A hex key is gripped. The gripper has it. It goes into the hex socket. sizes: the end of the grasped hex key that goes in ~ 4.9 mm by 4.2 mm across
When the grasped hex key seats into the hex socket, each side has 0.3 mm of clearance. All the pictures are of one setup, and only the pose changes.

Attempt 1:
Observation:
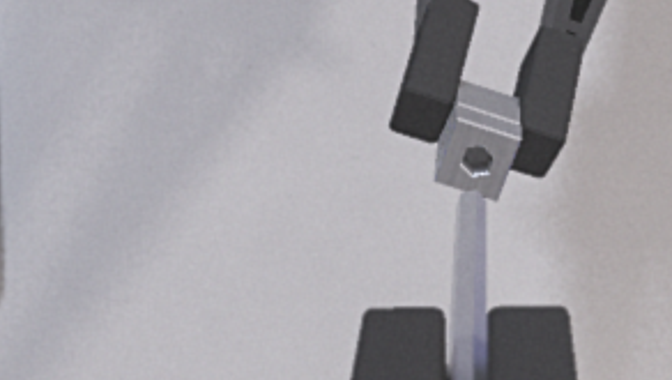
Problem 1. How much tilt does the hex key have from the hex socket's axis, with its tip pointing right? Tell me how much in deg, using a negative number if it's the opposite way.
0
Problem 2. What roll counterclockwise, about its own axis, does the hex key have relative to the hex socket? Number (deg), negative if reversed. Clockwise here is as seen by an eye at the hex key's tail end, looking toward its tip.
1
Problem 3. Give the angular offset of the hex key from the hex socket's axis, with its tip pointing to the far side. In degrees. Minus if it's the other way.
0
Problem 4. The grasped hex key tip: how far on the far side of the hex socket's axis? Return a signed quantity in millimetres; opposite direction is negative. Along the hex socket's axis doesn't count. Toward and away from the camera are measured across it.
-3.3
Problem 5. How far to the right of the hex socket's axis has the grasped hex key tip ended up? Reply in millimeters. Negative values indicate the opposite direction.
-0.8

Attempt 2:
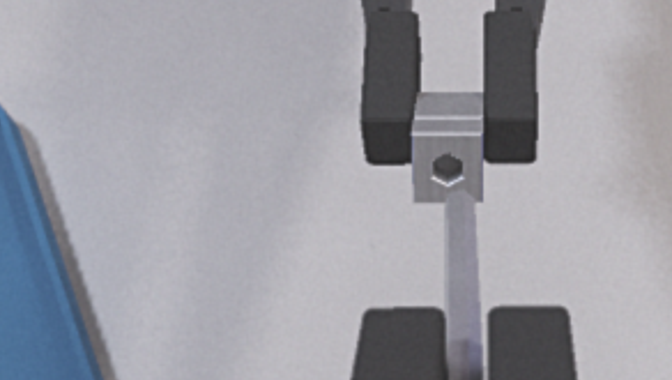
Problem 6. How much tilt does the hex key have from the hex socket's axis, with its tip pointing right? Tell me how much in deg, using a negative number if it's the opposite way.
-2
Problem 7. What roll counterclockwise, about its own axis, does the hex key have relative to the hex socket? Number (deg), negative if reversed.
-14
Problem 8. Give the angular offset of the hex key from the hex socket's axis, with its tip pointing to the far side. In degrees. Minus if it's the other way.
0
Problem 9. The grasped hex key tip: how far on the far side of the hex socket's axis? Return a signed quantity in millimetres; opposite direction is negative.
-2.0
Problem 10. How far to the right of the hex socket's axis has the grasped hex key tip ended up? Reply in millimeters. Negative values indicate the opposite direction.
2.3

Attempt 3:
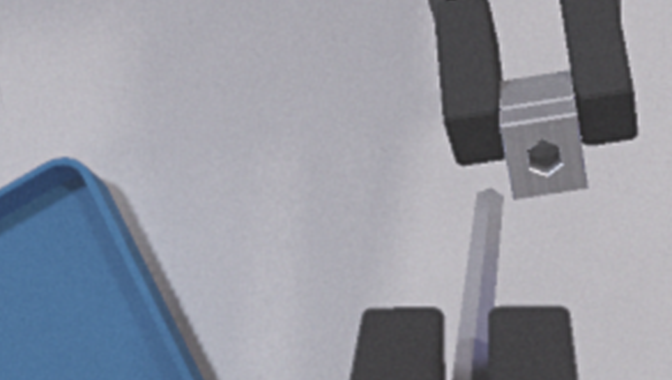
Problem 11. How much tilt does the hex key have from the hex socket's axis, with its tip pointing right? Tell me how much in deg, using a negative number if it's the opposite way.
2
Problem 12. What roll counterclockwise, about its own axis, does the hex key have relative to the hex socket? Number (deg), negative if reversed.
-16
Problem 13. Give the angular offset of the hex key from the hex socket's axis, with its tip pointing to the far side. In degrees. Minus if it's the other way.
0
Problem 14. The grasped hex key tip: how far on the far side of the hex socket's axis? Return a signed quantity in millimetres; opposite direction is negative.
6.3
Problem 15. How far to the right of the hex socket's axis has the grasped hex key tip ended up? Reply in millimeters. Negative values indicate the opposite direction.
-8.6

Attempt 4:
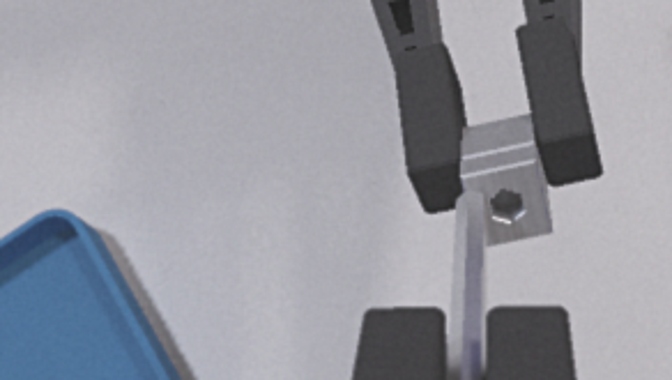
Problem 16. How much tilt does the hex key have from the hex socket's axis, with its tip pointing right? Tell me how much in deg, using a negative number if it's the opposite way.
0
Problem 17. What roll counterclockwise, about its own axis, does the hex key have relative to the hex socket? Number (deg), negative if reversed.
0
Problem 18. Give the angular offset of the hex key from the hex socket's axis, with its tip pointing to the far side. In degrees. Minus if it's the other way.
0
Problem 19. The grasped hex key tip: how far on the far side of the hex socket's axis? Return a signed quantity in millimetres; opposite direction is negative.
-0.6
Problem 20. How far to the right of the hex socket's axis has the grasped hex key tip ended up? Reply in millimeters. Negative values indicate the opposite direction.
-5.4

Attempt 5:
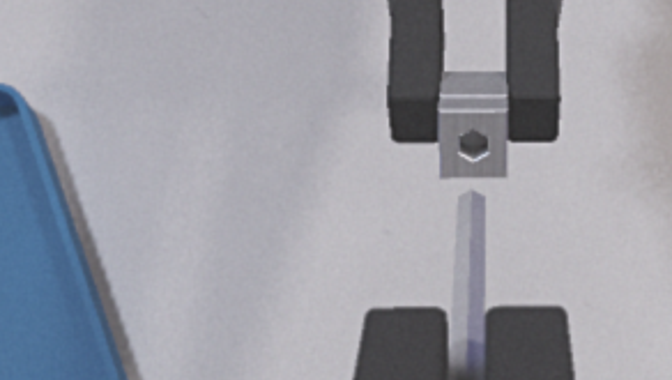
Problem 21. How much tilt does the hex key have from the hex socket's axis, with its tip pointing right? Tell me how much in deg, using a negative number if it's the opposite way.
0
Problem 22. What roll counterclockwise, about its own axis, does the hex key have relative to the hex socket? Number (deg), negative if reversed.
0
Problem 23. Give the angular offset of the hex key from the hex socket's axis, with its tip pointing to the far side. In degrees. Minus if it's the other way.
0
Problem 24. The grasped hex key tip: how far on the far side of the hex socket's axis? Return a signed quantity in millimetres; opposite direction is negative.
0.0
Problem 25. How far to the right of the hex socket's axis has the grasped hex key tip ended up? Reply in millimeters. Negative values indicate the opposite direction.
0.0
